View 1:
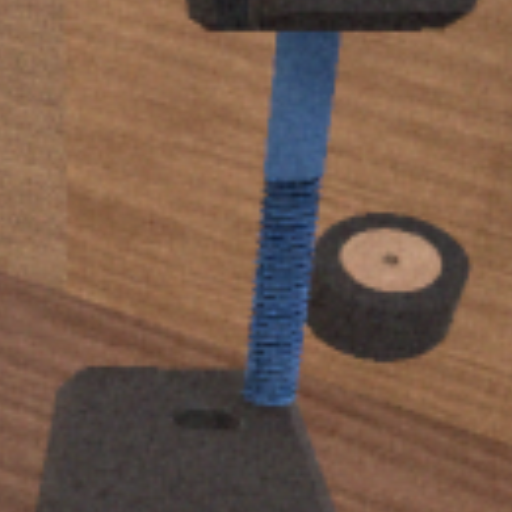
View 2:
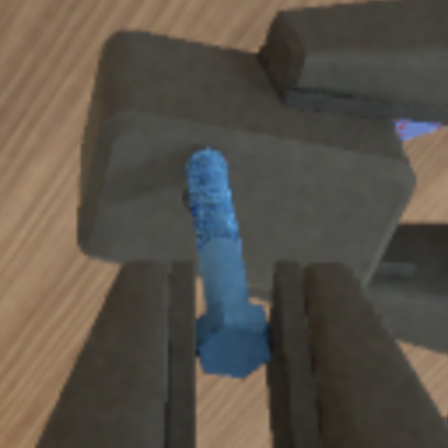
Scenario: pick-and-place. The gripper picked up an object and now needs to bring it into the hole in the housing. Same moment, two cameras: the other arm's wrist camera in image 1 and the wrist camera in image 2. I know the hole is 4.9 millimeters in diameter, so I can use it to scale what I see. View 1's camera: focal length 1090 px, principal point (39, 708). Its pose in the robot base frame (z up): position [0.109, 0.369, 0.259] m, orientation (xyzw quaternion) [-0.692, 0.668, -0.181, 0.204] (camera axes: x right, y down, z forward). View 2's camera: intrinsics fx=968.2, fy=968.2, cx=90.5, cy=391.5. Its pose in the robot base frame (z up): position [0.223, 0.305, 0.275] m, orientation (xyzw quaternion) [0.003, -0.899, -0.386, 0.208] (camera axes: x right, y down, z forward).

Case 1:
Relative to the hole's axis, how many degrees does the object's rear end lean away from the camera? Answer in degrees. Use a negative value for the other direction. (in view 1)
-1
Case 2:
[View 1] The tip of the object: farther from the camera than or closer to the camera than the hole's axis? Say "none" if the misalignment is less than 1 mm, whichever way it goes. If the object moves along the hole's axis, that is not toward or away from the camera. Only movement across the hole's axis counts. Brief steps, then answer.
View 1: tip at (269, 396), hole at (206, 416)
View 2: tip at (205, 165), hole at (206, 199)
Let g be the gap along the axis, d the offset away from view 1's camera, and s the offset to the right in view 1
s ≈ 4.4 mm
In view 1 it looks 1.7 mm out along the axis: 0.94 g + 0.34 d - 0.01 s = 1.7
In view 2 it looks 0.4 mm across the axis (right is positive): -0.89 d + 0.46 s = 0.4
Solving: g = 1.2 mm, d = 1.8 mm
Answer: farther
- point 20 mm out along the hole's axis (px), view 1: (232, 107)
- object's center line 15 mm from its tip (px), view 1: (293, 172)
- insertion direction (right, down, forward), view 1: [0.00, 0.82, 0.58]
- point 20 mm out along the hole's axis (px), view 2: (220, 320)
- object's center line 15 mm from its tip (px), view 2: (219, 255)
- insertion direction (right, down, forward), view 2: [0.02, -0.70, 0.71]
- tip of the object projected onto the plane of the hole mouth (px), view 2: (205, 159)
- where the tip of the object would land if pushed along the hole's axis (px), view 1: (267, 410)
